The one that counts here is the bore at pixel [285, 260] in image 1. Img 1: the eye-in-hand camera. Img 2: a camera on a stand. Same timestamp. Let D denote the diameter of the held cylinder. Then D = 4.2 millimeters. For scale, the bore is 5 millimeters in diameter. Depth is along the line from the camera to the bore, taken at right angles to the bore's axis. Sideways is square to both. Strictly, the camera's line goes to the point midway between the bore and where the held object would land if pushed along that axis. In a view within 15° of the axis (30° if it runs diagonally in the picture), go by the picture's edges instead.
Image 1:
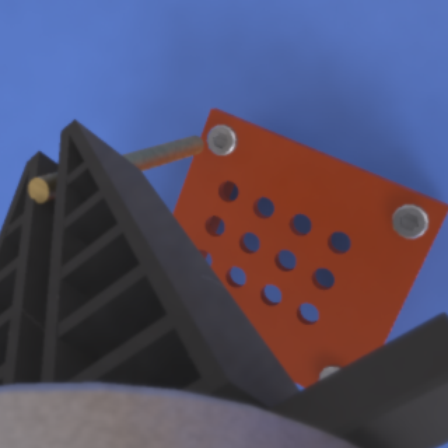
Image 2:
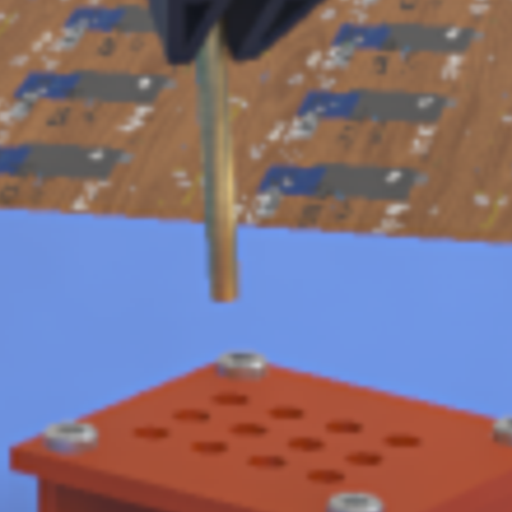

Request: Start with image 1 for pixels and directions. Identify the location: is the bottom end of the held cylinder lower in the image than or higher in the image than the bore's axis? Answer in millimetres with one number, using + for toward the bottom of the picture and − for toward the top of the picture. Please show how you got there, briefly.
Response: Leading end at [195, 144], bore at [285, 260]
Gap along the axis ≈ 10.4 mm
Pushed straight in, it lands at [213, 141]
Its miss has a component of 137.9 px toward the top of the picture
Scale that way ≈ 4.43 px/mm
Offset = 137.9 / 4.43 = 31.1 mm
Answer: -31.1

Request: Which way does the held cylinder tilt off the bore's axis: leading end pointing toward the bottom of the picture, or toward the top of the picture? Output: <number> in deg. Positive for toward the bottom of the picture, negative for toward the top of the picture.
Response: -1

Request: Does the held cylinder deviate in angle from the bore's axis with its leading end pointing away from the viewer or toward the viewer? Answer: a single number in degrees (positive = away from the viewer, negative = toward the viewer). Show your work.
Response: If it were straight, the held cylinder would be seen about 24° from end-on
It's seen about 29° from end-on
Its back end leans 29 - 24 = 5° away from the viewer, so its leading end points toward the viewer
Answer: -5

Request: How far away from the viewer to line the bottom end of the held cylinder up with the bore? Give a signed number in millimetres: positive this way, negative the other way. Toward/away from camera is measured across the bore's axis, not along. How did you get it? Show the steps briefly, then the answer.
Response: Image 1: leading end at [195, 144], bore at [285, 260]
Image 2: leading end at [224, 297], bore at [305, 444]
Let g be the gap along the axis, d the offset away from image 1's camera, and s the offset downward in image 1
s ≈ -31.1 mm
In image 1 it looks 1.0 mm out along the axis: 0.36 g + 0.91 d + 0.22 s = 1.0
In image 2 it looks 19.2 mm out along the axis: 0.95 g - 0.07 d - 0.31 s = 19.2
Solving: g = 10.4 mm, d = 4.5 mm
Answer: -4.5

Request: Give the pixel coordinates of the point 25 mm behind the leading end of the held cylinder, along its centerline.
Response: [135, 162]

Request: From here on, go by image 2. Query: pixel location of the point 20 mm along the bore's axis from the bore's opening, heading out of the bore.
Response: [311, 295]

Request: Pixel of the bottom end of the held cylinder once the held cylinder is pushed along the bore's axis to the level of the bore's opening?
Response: [222, 371]

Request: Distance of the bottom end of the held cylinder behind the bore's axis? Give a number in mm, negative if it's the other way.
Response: 29.3

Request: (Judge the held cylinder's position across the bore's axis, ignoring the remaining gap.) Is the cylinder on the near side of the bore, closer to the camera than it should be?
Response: No

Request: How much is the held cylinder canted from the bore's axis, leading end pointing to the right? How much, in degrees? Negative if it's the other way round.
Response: 5
